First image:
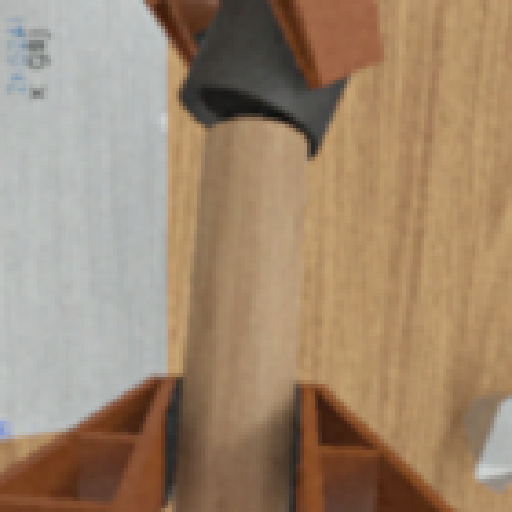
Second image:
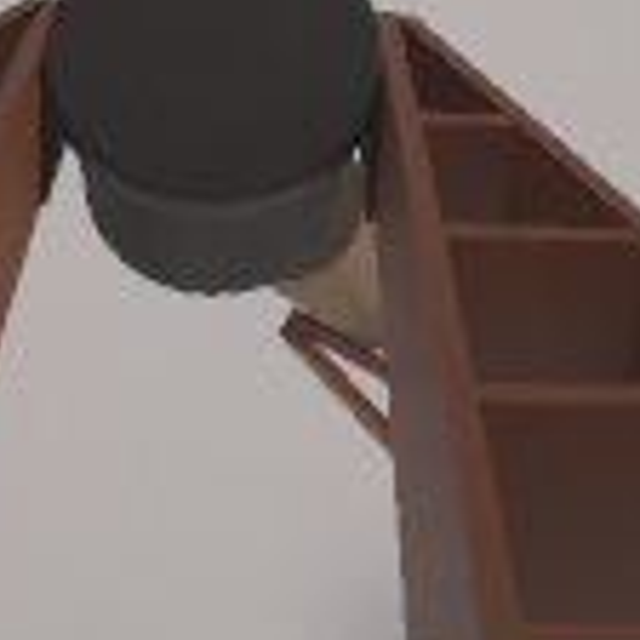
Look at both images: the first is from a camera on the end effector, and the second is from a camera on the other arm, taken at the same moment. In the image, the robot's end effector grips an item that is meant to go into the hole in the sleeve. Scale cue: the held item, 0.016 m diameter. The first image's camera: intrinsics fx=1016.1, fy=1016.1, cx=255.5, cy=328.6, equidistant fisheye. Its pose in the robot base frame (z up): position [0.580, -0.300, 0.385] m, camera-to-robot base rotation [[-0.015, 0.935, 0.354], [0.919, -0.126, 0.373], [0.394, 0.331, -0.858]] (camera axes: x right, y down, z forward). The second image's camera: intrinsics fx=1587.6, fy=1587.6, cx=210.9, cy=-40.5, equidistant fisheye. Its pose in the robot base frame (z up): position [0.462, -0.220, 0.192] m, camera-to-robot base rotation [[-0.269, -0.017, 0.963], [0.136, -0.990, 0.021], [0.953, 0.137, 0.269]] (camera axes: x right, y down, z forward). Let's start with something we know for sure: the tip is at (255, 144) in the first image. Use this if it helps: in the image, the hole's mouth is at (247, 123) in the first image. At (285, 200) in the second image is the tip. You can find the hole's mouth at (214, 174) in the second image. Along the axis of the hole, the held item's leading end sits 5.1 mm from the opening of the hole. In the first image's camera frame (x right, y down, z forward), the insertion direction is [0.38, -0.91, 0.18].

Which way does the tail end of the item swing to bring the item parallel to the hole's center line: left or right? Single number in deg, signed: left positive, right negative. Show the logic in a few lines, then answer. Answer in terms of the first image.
Tip at (255, 144)
50 mm back along its center line: (232, 468)
If it were straight, that would be at (123, 446)
The difference has a component of 106.0 px right
At about 7.07 px/mm, that's 106.0 / 7.07 = 15.0 mm
Its tail end leans asin(15.0 / 50) = 17° that way, so its tip points left
Final answer: +17

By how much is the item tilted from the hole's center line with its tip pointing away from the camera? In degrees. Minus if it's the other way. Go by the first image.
+10

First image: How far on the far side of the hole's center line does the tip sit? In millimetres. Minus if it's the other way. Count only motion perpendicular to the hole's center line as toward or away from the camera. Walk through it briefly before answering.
The first image: tip at (255, 144), hole at (247, 123)
The second image: tip at (285, 200), hole at (214, 174)
Let g be the gap along the axis, d the offset away from the first image's camera, and s the offset to the right in the first image
s ≈ 2.4 mm
In the first image it looks 2.5 mm out along the axis: 0.94 g + 0.35 d = 2.5
In the second image it looks 6.9 mm across the axis (right is positive): -0.91 d + 0.41 s = 6.9
Solving: g = 5.1 mm, d = -6.5 mm
Final answer: -6.5

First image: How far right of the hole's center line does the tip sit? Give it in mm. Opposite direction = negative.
+2.4
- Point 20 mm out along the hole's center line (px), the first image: (198, 233)
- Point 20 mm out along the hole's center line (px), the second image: (214, 256)
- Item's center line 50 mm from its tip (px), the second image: (374, 281)
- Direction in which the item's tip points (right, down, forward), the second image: [-0.27, -0.35, -0.90]
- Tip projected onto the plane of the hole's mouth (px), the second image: (287, 178)
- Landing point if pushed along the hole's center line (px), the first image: (267, 116)

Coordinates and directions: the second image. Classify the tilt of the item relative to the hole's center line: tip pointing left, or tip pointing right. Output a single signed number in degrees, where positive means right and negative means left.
-15

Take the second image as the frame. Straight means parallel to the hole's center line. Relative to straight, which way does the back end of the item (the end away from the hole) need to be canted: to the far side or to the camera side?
Camera side

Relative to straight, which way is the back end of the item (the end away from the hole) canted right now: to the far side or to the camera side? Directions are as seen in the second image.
Far side
